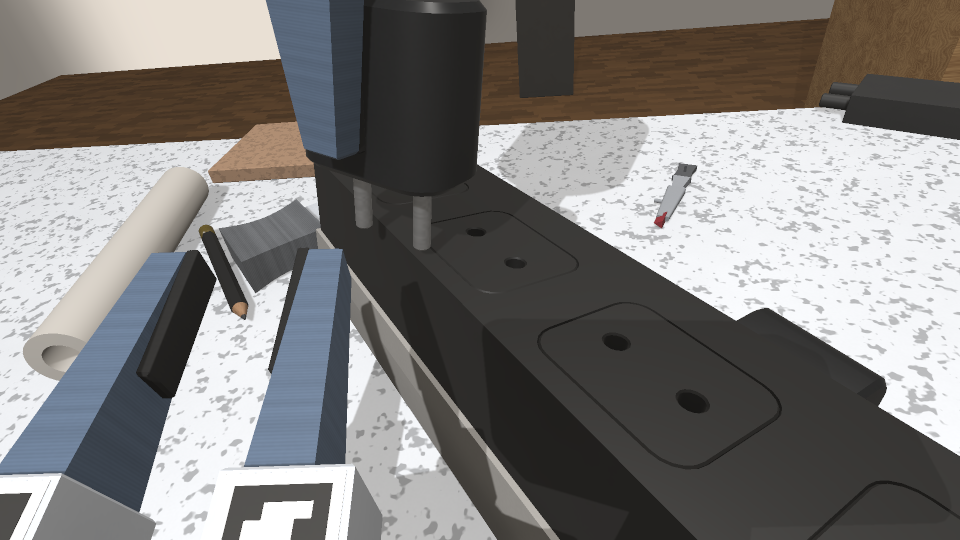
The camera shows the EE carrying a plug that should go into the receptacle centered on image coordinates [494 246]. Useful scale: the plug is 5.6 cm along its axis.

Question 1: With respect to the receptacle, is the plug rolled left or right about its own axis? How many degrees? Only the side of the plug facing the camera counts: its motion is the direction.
26 degrees right

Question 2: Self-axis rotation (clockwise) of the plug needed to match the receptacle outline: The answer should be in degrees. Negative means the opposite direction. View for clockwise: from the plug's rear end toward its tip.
+26

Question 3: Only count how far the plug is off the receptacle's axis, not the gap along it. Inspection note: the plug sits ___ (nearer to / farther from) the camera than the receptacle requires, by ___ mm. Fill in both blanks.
Nearer to, 1.2 mm

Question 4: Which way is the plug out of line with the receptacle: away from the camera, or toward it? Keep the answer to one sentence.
It is out of line toward the camera.
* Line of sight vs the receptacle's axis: 62 degrees

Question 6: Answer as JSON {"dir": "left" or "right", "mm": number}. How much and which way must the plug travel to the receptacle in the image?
{"dir": "right", "mm": 26.9}

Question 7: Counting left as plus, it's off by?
26.9 mm

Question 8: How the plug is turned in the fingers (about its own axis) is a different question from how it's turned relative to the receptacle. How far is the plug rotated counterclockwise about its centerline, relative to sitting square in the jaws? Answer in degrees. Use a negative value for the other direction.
0
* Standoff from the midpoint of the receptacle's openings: 2.7 mm
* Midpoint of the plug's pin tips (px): (392, 236)
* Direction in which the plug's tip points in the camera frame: [-0.07, 0.85, 0.52]
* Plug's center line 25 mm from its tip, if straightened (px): (389, 141)
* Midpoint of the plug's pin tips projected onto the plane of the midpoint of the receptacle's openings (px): (392, 245)

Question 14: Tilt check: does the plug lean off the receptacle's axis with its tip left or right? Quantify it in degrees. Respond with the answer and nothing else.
0 degrees

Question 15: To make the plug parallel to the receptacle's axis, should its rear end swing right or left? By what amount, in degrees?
0 degrees
